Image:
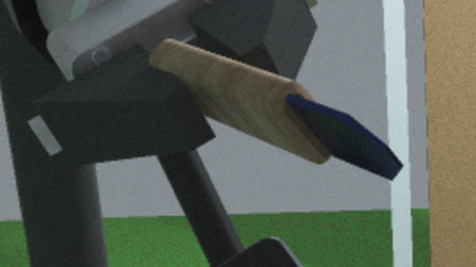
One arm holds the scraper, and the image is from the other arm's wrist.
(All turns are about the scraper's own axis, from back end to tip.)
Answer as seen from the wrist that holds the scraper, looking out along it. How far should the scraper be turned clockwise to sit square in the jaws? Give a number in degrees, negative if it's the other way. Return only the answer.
-15
